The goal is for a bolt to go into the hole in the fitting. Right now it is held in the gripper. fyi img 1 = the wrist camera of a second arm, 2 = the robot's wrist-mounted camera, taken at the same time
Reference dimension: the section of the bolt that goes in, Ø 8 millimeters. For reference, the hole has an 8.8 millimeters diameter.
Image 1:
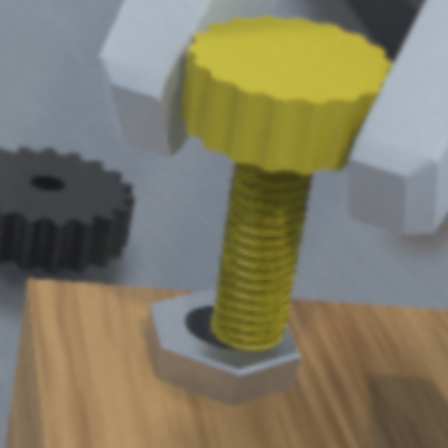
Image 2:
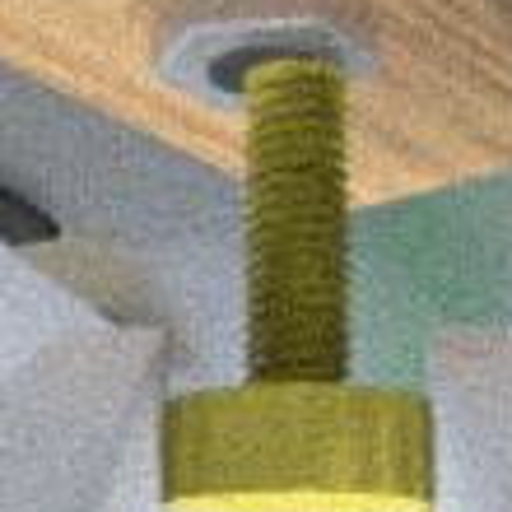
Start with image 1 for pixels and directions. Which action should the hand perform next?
Swing the bolt's back end 3° to the right and 5° away from the viewer, pivoting on its leading end. Shift the bolt 2.4 mm to the left and 0.5 mm away from the viewer. Then guide it straight in.
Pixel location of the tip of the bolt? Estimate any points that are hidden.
x=247, y=330
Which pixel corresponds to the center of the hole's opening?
x=225, y=327
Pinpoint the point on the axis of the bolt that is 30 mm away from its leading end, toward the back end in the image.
x=289, y=70
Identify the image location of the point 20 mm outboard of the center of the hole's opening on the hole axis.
x=262, y=156
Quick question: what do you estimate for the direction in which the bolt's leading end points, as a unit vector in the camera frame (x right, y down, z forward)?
[-0.07, 0.84, 0.54]
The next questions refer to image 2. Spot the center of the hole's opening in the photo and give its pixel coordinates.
x=265, y=72
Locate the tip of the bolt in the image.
x=298, y=76
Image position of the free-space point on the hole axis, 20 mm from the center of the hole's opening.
x=269, y=332
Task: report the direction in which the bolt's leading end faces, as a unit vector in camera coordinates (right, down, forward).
[0.00, -0.97, 0.23]
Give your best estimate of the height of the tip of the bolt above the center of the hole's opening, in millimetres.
0.5 mm
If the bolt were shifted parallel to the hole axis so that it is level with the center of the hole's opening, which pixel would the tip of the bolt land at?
x=298, y=70
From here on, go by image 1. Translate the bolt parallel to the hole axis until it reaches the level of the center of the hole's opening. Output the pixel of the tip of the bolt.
x=246, y=334
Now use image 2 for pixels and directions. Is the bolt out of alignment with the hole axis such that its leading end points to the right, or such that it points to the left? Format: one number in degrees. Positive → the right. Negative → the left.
1
